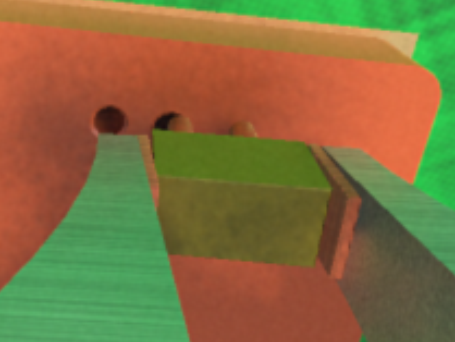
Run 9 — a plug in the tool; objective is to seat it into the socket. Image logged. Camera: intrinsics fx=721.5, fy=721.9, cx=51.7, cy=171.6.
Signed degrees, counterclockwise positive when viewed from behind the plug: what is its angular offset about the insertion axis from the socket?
+3
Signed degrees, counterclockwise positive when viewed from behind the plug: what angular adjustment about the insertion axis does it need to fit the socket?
-3
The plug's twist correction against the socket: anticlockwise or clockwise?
The twist correction is clockwise.
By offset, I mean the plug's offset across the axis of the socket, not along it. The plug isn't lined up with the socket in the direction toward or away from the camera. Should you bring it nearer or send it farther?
Nearer
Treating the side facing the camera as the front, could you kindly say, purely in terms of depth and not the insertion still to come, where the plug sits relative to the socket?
Behind it
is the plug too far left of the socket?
no
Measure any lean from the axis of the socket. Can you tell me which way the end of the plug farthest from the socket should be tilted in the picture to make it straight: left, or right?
Right
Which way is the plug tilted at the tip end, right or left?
Right
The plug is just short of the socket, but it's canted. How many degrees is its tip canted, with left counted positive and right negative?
-2°
